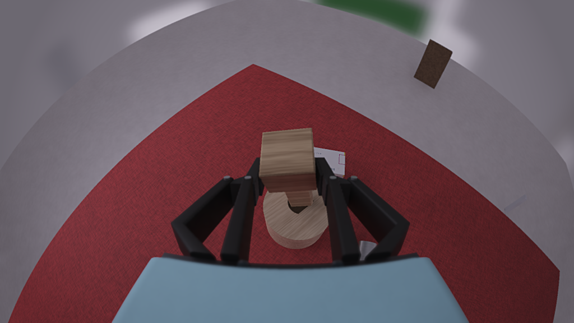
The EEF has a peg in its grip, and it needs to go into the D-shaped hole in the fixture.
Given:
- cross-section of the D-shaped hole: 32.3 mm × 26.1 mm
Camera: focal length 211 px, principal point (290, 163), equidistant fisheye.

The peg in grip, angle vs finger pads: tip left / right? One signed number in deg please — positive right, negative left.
8

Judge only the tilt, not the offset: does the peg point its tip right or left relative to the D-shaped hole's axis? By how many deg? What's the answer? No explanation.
10 deg right

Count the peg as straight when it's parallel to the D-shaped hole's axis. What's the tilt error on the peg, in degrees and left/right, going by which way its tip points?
10° right

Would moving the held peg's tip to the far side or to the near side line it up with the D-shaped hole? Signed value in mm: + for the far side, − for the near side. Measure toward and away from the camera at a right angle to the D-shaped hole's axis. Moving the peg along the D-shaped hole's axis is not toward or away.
-2

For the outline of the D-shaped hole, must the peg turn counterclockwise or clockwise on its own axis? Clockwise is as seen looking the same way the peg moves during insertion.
Counterclockwise

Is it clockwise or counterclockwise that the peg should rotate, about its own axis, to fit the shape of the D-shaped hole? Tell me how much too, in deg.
41 deg counterclockwise

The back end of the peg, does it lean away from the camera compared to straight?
No

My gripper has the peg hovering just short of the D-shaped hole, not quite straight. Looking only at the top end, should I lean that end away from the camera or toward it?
Away from the camera.

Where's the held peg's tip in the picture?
(301, 199)

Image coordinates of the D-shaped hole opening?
(300, 201)

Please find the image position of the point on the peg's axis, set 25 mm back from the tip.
(299, 192)

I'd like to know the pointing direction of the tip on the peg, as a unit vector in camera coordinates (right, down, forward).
[0.15, 0.49, 0.86]

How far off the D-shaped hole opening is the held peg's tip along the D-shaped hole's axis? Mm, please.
Hard to tell from this far: about 0 to 7 mm. A closer look would settle it.

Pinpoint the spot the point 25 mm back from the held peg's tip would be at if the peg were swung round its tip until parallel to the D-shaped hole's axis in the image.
(303, 190)

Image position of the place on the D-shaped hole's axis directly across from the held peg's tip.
(301, 200)

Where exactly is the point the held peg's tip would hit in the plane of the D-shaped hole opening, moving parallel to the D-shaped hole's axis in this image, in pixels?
(301, 200)
